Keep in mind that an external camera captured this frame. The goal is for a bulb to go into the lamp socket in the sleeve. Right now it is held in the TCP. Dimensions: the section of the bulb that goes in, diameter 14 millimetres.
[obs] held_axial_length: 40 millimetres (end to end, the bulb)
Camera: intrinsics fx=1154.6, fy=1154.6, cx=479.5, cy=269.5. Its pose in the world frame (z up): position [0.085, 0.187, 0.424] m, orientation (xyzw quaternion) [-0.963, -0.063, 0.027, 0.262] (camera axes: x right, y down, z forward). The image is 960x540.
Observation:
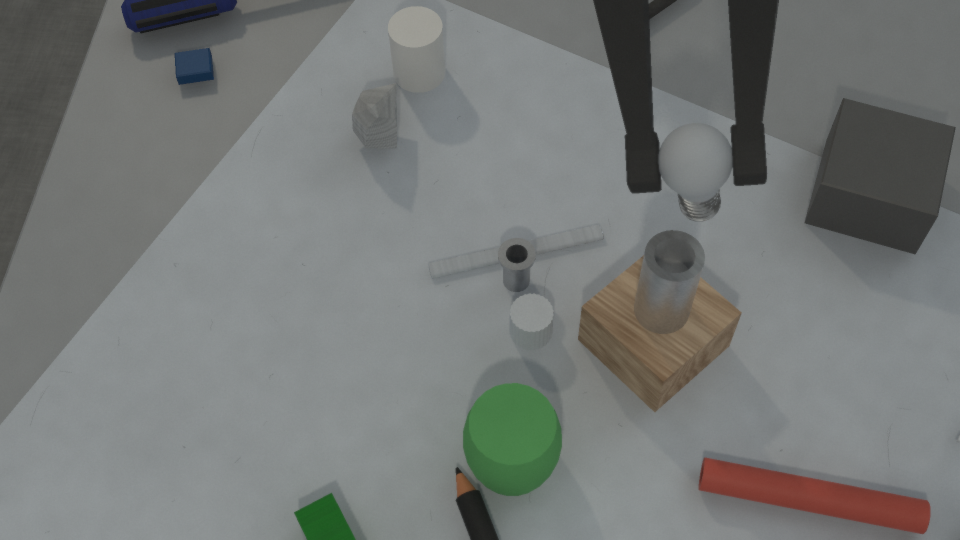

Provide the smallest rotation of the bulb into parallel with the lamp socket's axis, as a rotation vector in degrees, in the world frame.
[-6, 11, 0]

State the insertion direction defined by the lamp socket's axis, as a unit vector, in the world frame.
[0.00, 0.00, -1.00]

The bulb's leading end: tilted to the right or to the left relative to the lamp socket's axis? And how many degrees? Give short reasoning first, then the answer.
Leading end at (700, 204)
30 mm back along its center line: (695, 158)
If it were straight, that would be at (714, 150)
The difference has a component of 16.4 px to the left
At about 3.25 px/mm, that's 16.4 / 3.25 = 5.0 mm
Its tail end leans asin(5.0 / 30) = 10° that way, so its leading end points to the right
So: Right, 10°

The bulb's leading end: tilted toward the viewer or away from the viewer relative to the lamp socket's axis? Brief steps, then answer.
Leading end at (700, 204)
30 mm back along its center line: (695, 158)
If it were straight, that would be at (714, 150)
The difference has a component of 10.2 px toward the viewer
At about 2.58 px/mm, that's 10.2 / 2.58 = 4.0 mm
Its tail end leans asin(4.0 / 30) = 8° that way, so its leading end points away from the viewer
So: Away

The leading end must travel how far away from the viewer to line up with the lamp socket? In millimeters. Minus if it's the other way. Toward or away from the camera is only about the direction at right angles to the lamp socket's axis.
-1.4

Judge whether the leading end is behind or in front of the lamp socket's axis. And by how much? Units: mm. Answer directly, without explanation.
Behind, 1.4 mm

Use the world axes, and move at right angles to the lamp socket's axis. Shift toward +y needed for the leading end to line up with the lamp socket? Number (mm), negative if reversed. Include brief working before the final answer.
Move to the right ≈ -4.0 mm, along [0.99, -0.16, 0.00]
Move away from the viewer ≈ -1.4 mm, along [0.16, 0.99, 0.00]
y: -4.0 × -0.16 + -1.4 × 0.99 = -0.7 mm
So: -0.7

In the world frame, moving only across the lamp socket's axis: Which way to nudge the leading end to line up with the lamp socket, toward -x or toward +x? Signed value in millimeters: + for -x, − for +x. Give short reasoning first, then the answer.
Move to the right ≈ -4.0 mm, along [0.99, -0.16, 0.00]
Move away from the viewer ≈ -1.4 mm, along [0.16, 0.99, 0.00]
x: -4.0 × 0.99 + -1.4 × 0.16 = -4.2 mm
So: 4.2
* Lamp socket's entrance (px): (674, 255)
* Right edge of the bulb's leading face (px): (720, 207)
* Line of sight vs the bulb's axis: 29°
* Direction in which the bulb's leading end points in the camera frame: [0.22, 0.43, 0.88]

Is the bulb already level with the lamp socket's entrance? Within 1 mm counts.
No
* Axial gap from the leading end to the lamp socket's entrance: 32.7 mm
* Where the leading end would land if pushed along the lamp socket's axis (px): (686, 255)
